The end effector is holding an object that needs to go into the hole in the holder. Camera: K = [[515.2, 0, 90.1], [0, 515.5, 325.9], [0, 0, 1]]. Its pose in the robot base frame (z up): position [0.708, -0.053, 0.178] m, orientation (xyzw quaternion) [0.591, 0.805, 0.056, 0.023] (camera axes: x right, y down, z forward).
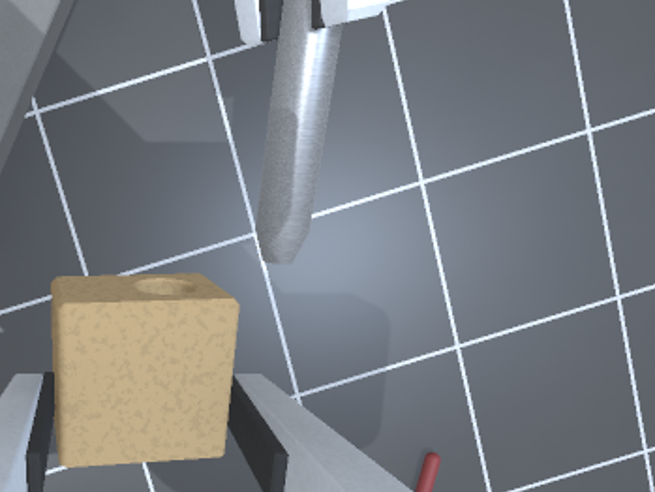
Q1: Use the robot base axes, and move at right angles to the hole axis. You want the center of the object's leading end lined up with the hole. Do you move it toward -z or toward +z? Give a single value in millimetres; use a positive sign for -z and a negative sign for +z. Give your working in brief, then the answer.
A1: Move to the right ≈ -23.4 mm, along [-0.23, 0.93, 0.28]
Move away from the viewer ≈ -16.8 mm, along [-0.28, 0.21, -0.94]
z: -23.4 × 0.28 + -16.8 × -0.94 = 9.2 mm
So: -9.2

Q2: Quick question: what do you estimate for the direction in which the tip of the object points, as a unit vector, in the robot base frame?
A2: [0.93, 0.29, -0.24]

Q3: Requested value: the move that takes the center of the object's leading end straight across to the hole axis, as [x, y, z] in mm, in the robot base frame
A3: [10.2, -25.3, 9.3]

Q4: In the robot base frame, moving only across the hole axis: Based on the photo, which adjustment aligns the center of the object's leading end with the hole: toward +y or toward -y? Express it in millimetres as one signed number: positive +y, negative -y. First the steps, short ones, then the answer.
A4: Move to the right ≈ -23.4 mm, along [-0.23, 0.93, 0.28]
Move away from the viewer ≈ -16.8 mm, along [-0.28, 0.21, -0.94]
y: -23.4 × 0.93 + -16.8 × 0.21 = -25.3 mm
So: -25.3

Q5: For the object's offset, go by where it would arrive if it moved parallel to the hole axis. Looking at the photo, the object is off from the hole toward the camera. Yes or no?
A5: No

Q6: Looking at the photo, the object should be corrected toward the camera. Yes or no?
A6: Yes

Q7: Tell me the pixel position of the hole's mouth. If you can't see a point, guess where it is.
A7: (165, 286)

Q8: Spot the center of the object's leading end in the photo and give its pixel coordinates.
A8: (277, 260)

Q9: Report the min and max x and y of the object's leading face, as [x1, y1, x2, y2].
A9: [262, 257, 292, 264]

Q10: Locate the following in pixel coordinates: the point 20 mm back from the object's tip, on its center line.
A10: (290, 169)

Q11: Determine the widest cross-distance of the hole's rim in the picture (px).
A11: 59 px

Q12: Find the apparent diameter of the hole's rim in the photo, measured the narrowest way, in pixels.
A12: 15 px

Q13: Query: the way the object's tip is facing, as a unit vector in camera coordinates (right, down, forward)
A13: [-0.01, 0.94, 0.35]

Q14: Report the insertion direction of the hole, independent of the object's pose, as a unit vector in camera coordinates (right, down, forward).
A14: [0.00, 0.94, 0.33]

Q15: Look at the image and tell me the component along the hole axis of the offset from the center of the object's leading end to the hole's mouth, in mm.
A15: 3.4 mm

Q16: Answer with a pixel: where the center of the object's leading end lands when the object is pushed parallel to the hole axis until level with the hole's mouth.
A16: (275, 275)
